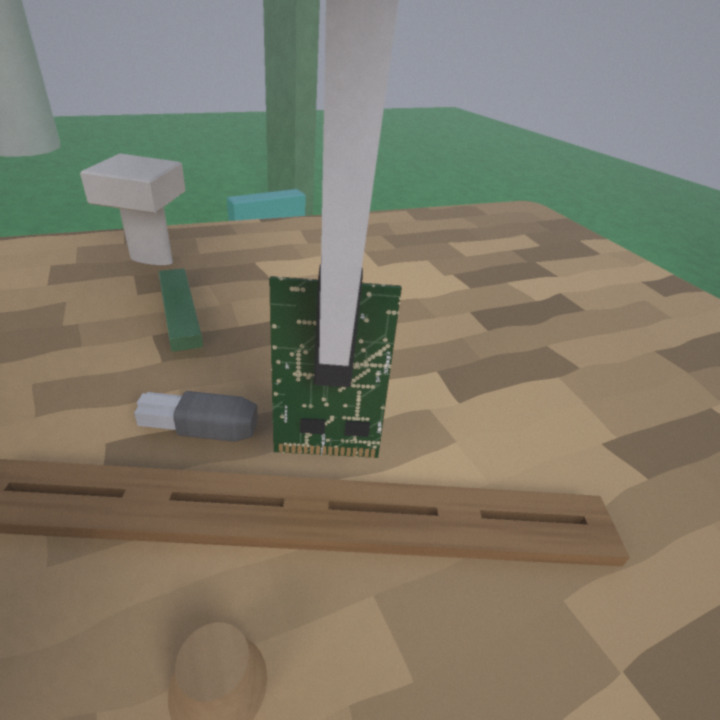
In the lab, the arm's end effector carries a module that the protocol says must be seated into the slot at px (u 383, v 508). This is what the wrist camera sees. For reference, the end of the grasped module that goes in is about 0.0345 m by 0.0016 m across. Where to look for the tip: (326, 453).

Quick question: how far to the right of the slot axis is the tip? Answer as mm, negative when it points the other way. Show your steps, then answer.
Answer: Tip at (326, 453), slot at (383, 508)
Gap along the axis ≈ 11.5 mm
Pushed straight in, it lands at (324, 475)
Its miss has a component of 62.8 px to the left
Scale that way ≈ 2.97 px/mm
Offset = 62.8 / 2.97 = 21.1 mm
Final answer: -21.1
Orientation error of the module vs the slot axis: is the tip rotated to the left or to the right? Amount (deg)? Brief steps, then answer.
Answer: Tip at (326, 453)
20 mm back along its center line: (329, 406)
If it were straight, that would be at (329, 410)
The difference has a component of 1.5 px to the left
At about 3.26 px/mm, that's 1.5 / 3.26 = 0.5 mm
Its rear end leans asin(0.5 / 20) = 1° that way, so its tip points to the right
Final answer: 1° right
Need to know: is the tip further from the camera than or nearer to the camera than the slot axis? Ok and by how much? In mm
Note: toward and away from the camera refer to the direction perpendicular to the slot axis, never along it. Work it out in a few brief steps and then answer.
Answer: Tip at (326, 453), slot at (383, 508)
Gap along the axis ≈ 11.5 mm
Pushed straight in, it lands at (324, 475)
Its miss has a component of 23.7 px further from the camera
Scale that way ≈ 2.47 px/mm
Offset = 23.7 / 2.47 = 9.6 mm
Final answer: 9.6 mm further
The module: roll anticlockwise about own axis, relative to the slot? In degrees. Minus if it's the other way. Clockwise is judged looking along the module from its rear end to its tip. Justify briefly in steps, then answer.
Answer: Across its tip, its midline runs from (273, 450) to (378, 456)
Matched to the slot, that would run from (273, 450) to (378, 456)
So it's rolled about 0°
Final answer: 0
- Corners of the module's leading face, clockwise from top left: (274, 449), (378, 454), (378, 458), (273, 452)
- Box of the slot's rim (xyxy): [328, 500, 438, 515]
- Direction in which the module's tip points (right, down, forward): [-0.08, 0.84, 0.54]
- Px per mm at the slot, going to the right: 3.1
